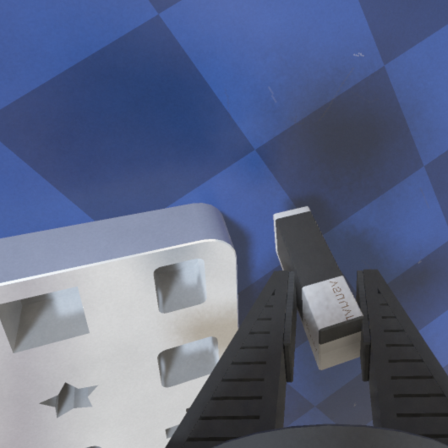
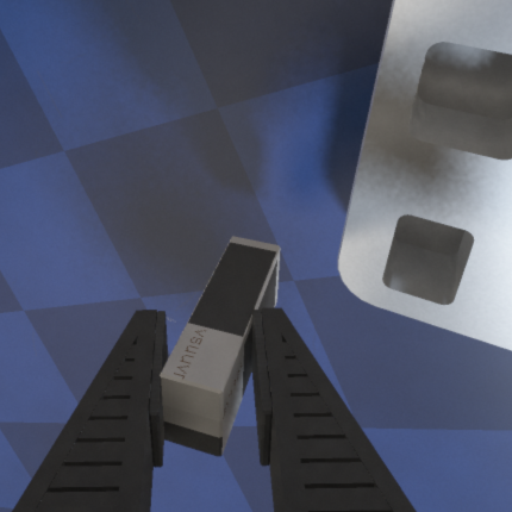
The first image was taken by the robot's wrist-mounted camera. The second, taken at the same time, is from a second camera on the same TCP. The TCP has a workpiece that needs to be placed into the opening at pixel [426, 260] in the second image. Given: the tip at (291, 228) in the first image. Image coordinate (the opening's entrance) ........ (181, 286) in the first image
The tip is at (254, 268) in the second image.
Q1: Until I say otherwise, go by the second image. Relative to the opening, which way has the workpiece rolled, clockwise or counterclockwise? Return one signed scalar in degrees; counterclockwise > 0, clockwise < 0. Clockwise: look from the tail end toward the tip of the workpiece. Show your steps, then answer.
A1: Across its tip, its midline runs from (233, 264) to (277, 273)
Matched to the opening, that would run from (233, 262) to (276, 275)
So it's rolled about 5° counterclockwise
So: 5

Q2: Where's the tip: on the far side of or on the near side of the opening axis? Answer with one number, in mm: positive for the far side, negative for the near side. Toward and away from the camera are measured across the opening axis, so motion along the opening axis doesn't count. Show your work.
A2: The second image: tip at (254, 268), opening at (426, 260)
The first image: tip at (291, 228), opening at (181, 286)
Let g be the gap along the axis, d the offset away from the second image's camera, and s the offset to the right in the second image
s ≈ -33.4 mm
In the second image it looks 9.9 mm out along the axis: 0.6 g + 0.78 d + 0.16 s = 9.9
In the first image it looks -7.8 mm out along the axis: 0.72 g - 0.69 d - 0.1 s = -7.8
Solving: g = 1.9 mm, d = 18.1 mm
So: 18.1

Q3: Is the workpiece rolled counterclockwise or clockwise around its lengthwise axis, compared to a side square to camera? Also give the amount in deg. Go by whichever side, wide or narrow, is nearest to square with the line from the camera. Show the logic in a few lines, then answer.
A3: Across its tip, its midline runs from (233, 264) to (277, 273)
Square to the camera, that would run from (234, 259) to (275, 278)
So it's rolled about 16° counterclockwise
So: 16° counterclockwise

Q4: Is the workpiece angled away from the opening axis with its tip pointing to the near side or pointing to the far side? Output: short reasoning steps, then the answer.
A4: Tip at (254, 268)
30 mm back along its center line: (213, 363)
If it were straight, that would be at (205, 364)
The difference has a component of 3.8 px to the near side
At about 3.55 px/mm, that's 3.8 / 3.55 = 1.1 mm
Its tail end leans asin(1.1 / 30) = 2° that way, so its tip points to the far side
So: Far side

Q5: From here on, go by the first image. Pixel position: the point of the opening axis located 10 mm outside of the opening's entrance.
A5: (186, 311)

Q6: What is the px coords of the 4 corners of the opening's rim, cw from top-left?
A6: (152, 268), (203, 256), (207, 302), (159, 315)

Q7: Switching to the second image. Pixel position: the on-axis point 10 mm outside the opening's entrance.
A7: (421, 292)

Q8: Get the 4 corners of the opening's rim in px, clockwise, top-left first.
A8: (399, 211), (477, 233), (451, 308), (380, 285)

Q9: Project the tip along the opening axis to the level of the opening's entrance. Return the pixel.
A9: (257, 264)

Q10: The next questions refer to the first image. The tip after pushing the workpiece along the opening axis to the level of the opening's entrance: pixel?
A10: (289, 225)
